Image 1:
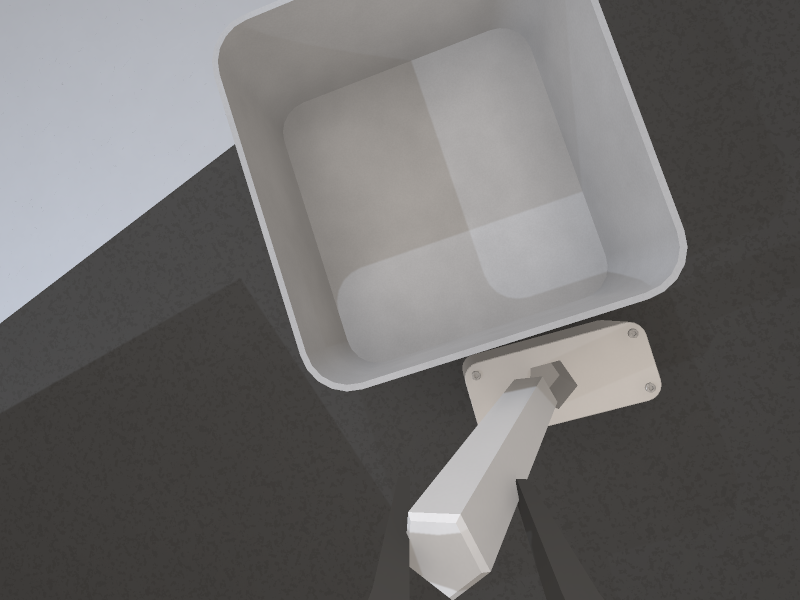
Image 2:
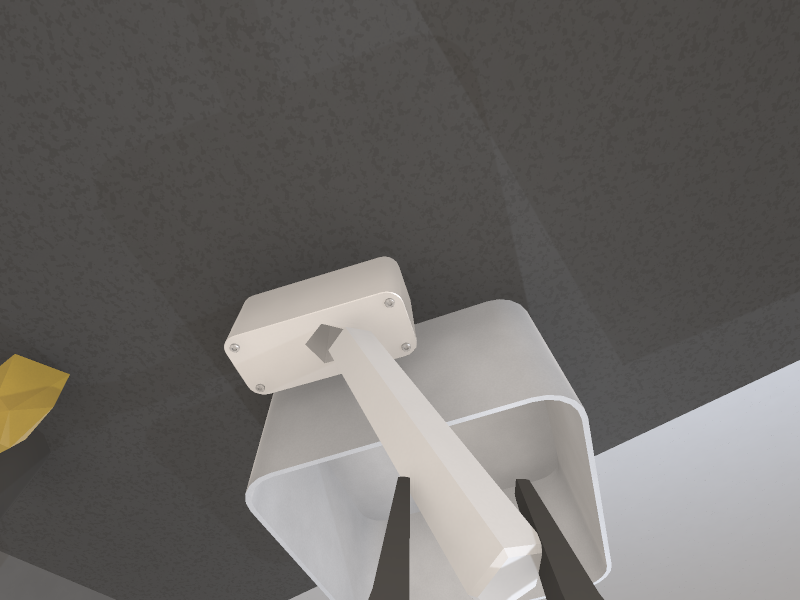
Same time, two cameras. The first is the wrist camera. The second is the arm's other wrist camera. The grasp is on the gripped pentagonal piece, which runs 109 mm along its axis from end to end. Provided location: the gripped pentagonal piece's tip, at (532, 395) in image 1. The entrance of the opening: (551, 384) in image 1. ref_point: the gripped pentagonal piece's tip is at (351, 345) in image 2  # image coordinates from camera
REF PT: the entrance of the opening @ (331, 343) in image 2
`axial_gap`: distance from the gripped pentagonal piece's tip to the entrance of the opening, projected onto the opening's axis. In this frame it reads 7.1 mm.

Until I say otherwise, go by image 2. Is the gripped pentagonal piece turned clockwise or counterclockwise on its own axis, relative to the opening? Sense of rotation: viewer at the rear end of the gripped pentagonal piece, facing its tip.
Clockwise
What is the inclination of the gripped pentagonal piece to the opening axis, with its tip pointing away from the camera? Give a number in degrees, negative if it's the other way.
11
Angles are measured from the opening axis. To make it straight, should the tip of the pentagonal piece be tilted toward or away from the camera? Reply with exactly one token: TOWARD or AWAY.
TOWARD
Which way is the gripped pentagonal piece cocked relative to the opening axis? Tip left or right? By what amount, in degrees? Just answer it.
Left, 19°
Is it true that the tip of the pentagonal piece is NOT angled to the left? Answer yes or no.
no
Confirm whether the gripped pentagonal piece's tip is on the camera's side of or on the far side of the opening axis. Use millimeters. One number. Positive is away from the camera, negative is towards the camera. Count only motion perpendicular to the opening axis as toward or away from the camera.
-5
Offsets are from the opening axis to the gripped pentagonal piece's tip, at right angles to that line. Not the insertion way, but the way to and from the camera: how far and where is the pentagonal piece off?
5 mm too close to the camera
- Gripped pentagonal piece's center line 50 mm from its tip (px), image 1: (506, 441)
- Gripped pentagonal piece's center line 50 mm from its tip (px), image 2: (398, 414)
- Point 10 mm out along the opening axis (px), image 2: (329, 358)
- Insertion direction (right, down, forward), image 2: [-0.06, -0.51, 0.86]
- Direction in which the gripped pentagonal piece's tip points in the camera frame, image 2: [-0.40, -0.35, 0.84]
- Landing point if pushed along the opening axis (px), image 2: (351, 335)
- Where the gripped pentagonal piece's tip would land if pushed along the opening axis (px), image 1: (529, 392)
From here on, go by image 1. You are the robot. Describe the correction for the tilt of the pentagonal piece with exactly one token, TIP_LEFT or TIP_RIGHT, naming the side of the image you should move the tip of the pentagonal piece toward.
TIP_LEFT
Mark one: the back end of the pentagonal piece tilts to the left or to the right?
left
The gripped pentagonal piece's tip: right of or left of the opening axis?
Left
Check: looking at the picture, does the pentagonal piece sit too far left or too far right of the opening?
Too far left
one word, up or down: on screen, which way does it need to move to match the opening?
up
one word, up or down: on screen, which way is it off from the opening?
down
